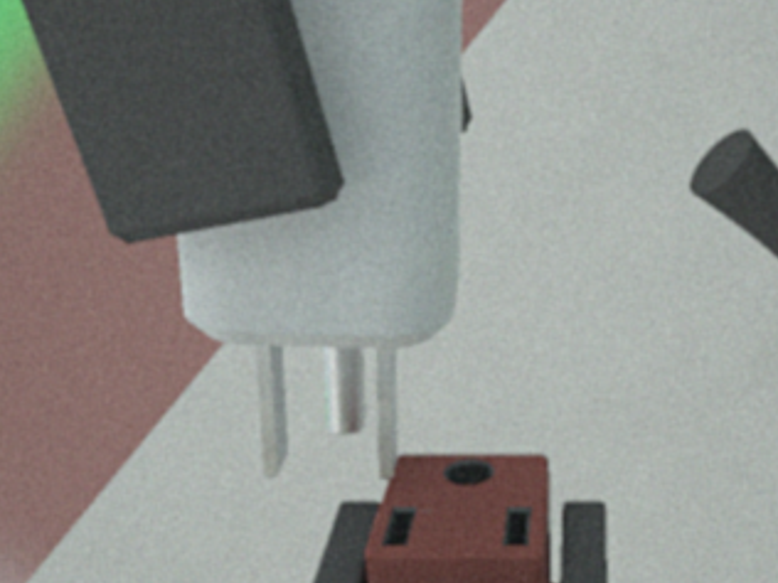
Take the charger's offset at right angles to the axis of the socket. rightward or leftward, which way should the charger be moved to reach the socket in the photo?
rightward

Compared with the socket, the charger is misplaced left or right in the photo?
Left

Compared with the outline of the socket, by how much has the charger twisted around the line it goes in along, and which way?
Anticlockwise, 4°.

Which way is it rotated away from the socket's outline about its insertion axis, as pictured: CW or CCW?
CCW

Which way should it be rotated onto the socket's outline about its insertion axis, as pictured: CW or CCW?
CW

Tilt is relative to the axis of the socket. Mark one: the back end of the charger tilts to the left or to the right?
right

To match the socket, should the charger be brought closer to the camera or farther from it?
Closer

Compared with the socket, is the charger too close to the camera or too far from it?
Too far

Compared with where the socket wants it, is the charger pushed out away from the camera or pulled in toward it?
Pushed out

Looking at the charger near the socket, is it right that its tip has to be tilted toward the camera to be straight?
No

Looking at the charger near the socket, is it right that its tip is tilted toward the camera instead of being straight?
Yes
